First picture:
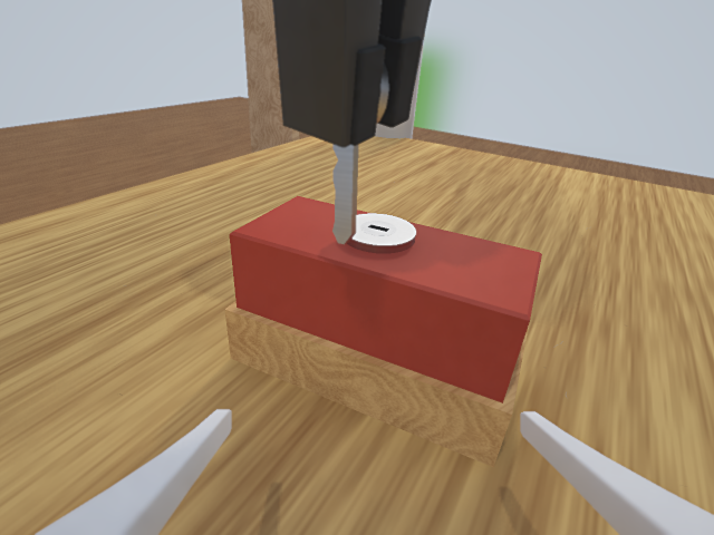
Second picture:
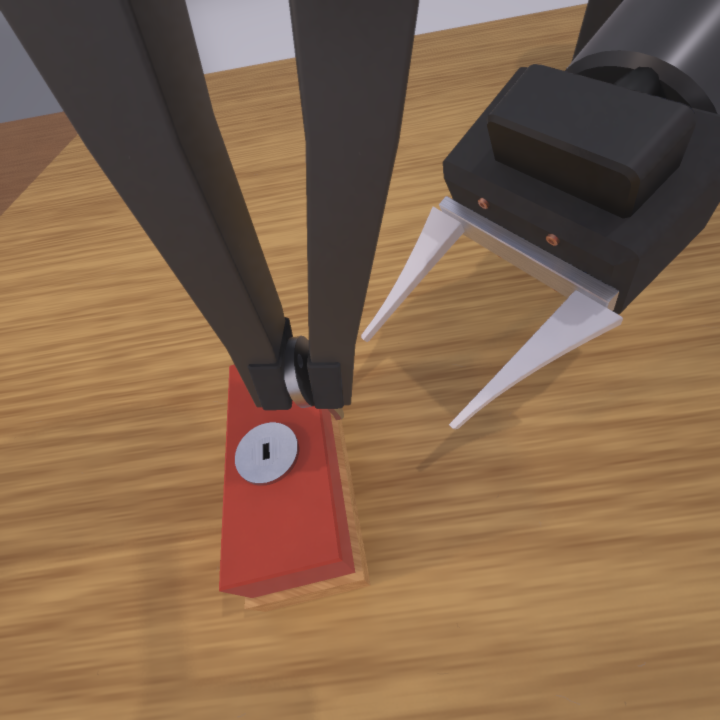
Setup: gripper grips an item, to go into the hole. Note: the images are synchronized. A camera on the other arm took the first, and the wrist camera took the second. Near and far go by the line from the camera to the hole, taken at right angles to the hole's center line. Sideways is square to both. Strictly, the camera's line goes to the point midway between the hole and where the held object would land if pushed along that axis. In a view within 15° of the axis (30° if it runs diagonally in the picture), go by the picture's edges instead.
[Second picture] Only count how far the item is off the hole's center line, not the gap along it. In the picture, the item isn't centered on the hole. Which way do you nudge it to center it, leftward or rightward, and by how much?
Leftward, 31.8 mm
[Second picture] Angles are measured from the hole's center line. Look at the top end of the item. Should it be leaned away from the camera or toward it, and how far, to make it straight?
Away from the camera, 2 degrees
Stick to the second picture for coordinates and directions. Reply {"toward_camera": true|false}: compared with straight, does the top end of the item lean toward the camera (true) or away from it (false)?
{"toward_camera": true}
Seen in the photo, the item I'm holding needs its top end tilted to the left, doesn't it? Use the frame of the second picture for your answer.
No
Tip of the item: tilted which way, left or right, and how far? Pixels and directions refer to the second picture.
10° to the right
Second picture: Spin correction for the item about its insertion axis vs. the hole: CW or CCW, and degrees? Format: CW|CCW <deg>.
CCW 9
